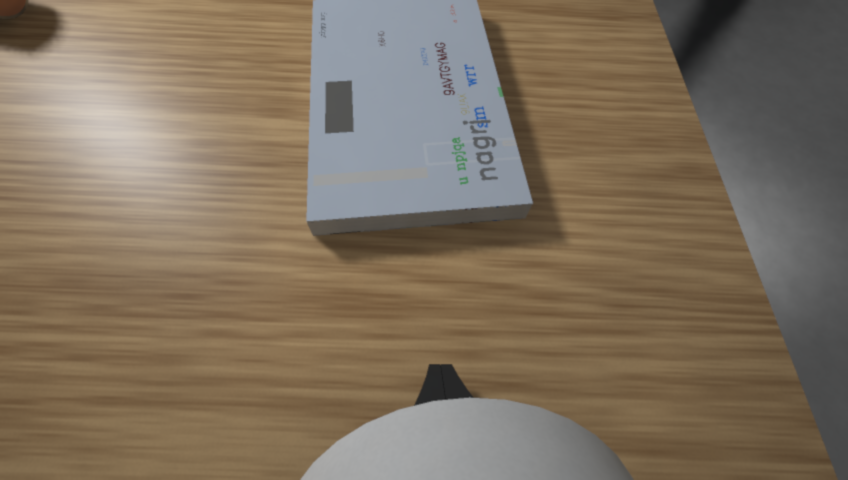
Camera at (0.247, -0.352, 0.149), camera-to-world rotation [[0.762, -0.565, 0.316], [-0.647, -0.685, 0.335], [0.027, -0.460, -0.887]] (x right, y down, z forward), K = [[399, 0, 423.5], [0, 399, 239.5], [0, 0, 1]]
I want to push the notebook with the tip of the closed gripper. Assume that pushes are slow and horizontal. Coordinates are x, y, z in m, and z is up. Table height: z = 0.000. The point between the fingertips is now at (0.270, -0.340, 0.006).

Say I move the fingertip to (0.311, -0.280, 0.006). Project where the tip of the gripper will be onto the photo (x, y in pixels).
(419, 194)

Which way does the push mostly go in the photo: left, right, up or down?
up

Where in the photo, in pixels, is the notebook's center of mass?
(406, 96)

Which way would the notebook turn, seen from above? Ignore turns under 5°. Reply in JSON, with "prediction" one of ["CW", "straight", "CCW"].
{"prediction": "straight"}
